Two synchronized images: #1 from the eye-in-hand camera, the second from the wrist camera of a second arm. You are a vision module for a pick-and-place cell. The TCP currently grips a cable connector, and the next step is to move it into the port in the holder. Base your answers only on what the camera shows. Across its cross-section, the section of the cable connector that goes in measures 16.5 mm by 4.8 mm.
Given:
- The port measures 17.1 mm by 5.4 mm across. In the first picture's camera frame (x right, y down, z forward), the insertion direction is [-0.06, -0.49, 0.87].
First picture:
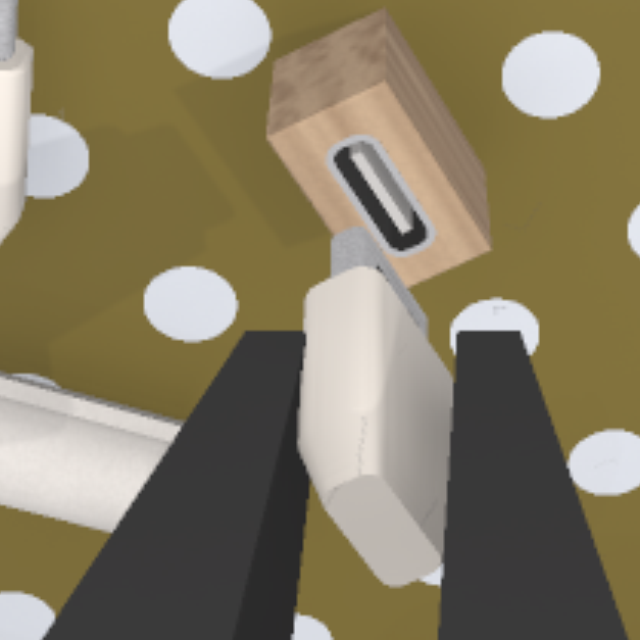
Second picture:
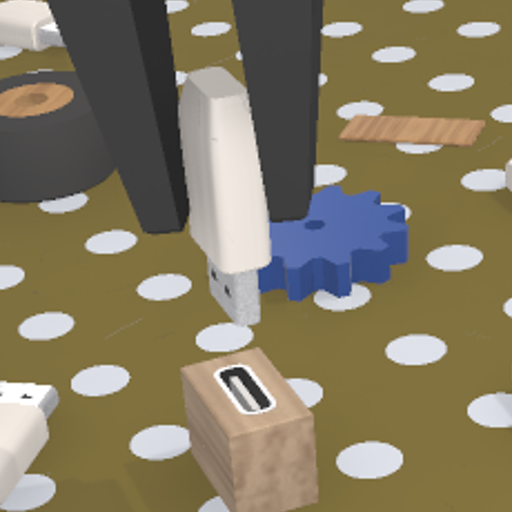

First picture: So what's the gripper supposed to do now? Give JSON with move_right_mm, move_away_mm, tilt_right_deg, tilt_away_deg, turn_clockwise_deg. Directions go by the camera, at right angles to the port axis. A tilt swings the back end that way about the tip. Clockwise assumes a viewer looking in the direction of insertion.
{"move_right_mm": 0.2, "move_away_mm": -0.2, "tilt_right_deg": -1, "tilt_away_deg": 0, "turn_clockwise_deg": 0}
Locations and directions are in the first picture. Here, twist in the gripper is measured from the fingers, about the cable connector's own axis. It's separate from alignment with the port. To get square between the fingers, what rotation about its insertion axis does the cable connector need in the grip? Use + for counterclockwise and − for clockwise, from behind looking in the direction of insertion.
-27°
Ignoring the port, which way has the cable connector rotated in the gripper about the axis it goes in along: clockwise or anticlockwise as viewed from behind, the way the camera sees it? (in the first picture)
anticlockwise
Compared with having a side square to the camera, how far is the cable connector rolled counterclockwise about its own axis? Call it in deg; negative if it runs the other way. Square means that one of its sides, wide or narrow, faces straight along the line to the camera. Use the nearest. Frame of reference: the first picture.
28
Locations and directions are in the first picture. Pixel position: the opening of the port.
(381, 196)
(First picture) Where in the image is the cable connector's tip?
(379, 281)
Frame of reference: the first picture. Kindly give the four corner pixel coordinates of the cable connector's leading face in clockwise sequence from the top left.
(326, 237), (362, 220), (431, 322), (395, 338)
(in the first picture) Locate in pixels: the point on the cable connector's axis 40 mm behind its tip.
(382, 528)
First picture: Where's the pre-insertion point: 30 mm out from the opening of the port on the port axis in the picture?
(381, 348)
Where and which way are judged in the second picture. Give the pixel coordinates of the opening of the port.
(244, 389)
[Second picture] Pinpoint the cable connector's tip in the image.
(235, 306)
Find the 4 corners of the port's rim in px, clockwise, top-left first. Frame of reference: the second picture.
(216, 372), (242, 365), (274, 406), (246, 413)
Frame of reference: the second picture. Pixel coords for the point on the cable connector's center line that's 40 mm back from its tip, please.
(216, 85)
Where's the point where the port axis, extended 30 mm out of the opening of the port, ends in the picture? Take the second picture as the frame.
(230, 240)
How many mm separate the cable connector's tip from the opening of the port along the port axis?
17.3 mm
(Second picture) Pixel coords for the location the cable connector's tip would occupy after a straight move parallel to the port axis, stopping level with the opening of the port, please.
(243, 389)
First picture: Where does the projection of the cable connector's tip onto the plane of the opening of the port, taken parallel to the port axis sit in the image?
(379, 198)
